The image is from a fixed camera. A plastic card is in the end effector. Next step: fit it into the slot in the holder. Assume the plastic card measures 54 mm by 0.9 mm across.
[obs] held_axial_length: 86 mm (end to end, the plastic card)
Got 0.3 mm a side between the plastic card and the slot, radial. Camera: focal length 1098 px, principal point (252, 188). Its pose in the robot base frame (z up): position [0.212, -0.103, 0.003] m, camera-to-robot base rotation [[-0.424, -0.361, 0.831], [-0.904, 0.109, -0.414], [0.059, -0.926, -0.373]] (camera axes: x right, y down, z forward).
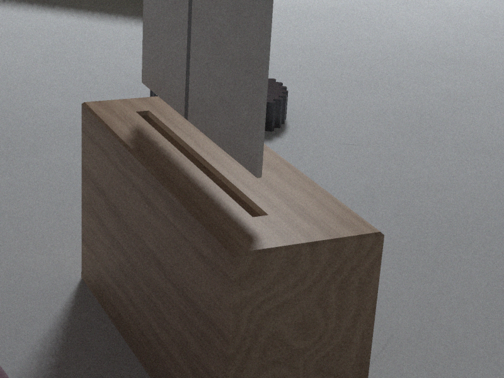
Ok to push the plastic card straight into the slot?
Yes. It's lined up and straight, so guide it straight in.

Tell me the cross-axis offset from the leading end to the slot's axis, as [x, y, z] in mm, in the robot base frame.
[0.0, -0.2, 0.0]

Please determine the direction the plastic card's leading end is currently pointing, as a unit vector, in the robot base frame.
[0.00, 0.00, -1.00]

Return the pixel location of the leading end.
(194, 125)

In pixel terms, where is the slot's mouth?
(194, 157)

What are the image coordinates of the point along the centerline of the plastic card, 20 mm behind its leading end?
(199, 16)

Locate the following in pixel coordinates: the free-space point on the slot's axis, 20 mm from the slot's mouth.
(199, 50)

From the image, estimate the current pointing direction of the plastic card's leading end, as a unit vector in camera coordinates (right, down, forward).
[-0.06, 0.93, 0.37]

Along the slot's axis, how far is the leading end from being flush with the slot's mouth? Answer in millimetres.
6 mm

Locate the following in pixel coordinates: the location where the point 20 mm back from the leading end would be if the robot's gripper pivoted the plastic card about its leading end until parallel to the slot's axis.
(199, 16)

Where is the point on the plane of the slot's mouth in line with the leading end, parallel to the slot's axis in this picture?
(193, 157)

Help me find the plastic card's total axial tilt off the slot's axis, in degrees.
0°
